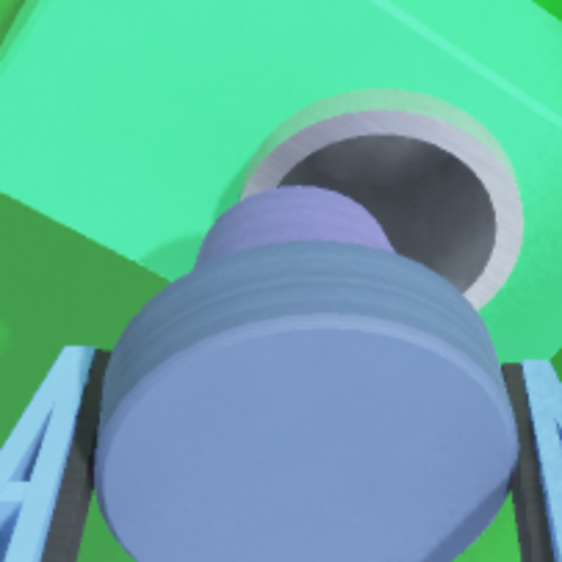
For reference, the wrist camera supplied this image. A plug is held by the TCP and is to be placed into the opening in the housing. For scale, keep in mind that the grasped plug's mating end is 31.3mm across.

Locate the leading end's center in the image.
(294,266)
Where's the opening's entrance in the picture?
(380,234)
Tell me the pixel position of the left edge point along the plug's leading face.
(197,269)
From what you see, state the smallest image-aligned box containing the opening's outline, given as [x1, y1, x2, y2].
[264, 134, 496, 323]
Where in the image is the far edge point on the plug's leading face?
(295,339)
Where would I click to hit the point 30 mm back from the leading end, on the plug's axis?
(308,434)
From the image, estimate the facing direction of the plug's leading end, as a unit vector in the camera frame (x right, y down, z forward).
[-0.14, -0.57, 0.81]
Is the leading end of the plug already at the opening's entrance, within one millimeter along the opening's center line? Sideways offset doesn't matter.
no
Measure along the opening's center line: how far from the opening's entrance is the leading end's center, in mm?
9.7 mm
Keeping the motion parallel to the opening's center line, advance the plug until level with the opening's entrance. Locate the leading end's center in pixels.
(297,222)
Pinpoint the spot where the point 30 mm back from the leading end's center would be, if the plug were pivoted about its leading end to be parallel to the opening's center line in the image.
(283,434)
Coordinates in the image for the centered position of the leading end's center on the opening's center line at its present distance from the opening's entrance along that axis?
(382,277)
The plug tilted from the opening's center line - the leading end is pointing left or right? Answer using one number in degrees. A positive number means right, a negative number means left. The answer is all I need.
-5.0
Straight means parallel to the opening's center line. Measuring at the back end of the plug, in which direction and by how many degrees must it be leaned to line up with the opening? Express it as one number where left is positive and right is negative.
+5.0°
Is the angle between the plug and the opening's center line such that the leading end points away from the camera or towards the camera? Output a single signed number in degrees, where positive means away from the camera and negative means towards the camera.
-0.3
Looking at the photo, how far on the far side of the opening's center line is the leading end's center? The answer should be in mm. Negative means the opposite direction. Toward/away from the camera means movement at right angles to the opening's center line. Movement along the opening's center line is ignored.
-1.7
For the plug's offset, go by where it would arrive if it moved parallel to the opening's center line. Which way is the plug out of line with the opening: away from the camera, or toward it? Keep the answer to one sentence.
It is out of line toward the camera.
